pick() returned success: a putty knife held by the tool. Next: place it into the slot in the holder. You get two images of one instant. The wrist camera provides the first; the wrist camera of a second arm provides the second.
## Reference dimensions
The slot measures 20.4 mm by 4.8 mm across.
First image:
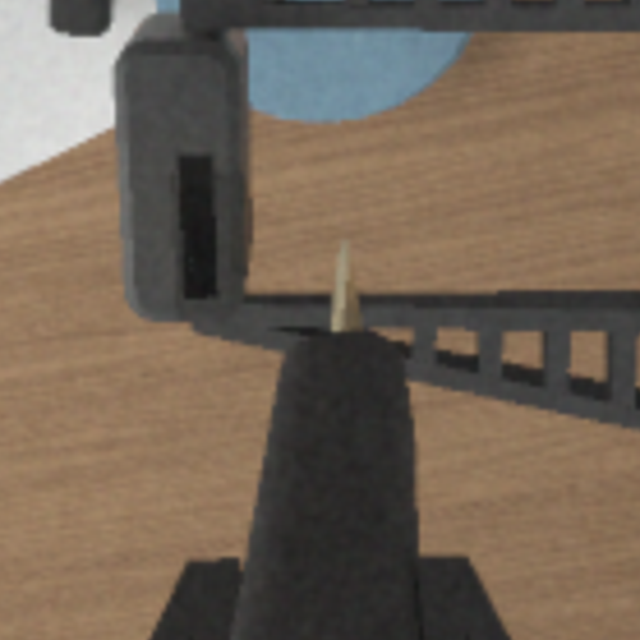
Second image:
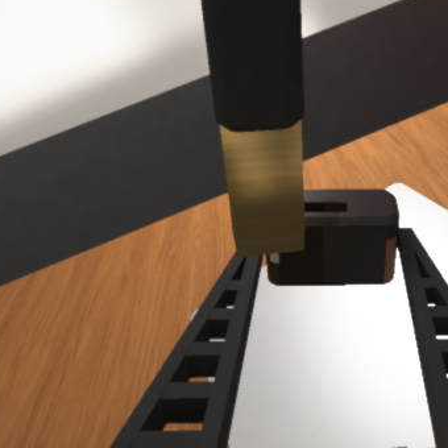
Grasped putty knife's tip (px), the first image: (354, 295)
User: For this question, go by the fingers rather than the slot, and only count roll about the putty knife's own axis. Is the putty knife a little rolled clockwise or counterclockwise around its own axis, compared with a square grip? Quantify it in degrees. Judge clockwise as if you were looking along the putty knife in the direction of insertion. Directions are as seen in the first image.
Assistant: Counterclockwise, 9 degrees
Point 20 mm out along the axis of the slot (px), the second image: (310, 147)
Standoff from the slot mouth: 2.2 mm
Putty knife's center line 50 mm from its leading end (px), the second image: (256, 54)
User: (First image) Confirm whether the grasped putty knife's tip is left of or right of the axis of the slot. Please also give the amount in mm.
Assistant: Right, 22.2 mm
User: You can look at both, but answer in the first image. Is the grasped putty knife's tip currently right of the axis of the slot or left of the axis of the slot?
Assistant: Right
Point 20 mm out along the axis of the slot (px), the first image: (185, 274)
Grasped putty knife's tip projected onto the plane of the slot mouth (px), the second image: (271, 259)
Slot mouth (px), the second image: (312, 207)
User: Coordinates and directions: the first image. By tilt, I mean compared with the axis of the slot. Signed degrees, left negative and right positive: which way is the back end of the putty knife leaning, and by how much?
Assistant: -2°
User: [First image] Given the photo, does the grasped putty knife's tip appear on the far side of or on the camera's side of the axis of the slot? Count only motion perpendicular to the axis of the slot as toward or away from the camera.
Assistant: Far side
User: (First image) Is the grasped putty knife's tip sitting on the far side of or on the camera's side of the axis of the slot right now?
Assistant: Far side
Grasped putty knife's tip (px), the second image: (271, 252)
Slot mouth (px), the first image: (198, 227)
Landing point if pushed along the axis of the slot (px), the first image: (354, 290)
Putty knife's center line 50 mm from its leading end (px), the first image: (344, 453)
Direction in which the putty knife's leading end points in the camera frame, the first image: [0.02, -0.30, 0.95]
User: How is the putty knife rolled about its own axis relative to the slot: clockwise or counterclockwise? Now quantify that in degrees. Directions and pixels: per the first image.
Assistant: Counterclockwise, 9 degrees
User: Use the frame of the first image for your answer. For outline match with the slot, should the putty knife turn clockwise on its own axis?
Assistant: Yes
